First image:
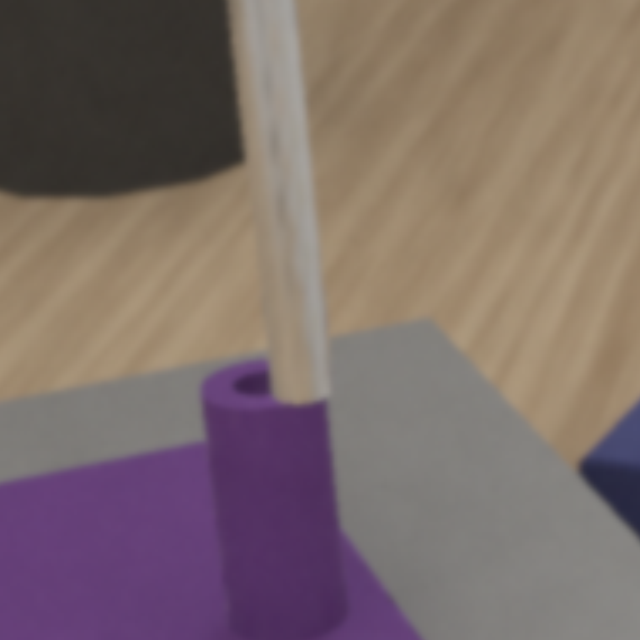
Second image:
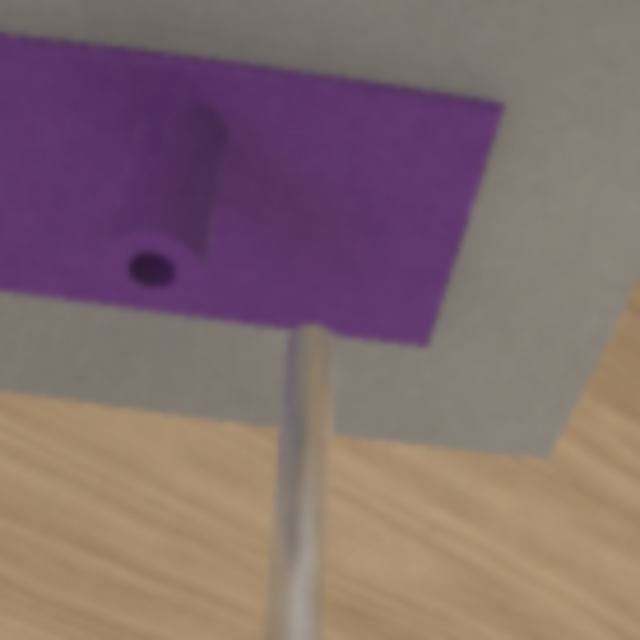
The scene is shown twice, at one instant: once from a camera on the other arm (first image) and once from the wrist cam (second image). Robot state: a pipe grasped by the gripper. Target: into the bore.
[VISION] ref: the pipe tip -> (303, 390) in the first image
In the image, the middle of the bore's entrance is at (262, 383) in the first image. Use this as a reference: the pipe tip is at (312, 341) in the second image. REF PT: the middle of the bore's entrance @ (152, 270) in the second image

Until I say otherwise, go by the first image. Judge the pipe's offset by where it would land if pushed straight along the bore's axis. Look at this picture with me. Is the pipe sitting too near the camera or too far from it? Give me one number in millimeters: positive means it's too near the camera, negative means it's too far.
+20.4 mm
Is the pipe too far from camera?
No
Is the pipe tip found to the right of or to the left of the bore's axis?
Right
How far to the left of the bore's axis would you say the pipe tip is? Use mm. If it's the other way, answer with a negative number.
-4.0
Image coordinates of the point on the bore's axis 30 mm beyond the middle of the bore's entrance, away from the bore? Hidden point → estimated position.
(231, 111)
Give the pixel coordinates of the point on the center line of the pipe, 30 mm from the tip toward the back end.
(272, 98)
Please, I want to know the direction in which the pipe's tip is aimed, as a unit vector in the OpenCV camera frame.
[0.04, 0.91, 0.41]
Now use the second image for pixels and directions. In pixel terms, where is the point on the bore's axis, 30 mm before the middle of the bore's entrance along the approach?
(111, 469)
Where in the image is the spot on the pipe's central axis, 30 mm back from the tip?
(298, 557)
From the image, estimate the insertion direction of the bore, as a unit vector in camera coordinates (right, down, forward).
[0.01, -0.73, 0.69]
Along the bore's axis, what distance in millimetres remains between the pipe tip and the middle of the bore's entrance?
7.5 mm
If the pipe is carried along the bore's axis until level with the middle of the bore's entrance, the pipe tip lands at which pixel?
(315, 297)
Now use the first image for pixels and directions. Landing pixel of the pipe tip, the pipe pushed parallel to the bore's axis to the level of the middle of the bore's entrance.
(310, 459)
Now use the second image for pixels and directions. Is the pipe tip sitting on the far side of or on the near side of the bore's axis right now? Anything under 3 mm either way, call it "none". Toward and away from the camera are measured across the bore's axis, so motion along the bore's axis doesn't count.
none
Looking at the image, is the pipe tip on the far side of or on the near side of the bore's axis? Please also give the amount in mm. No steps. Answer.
Far side, 0.5 mm
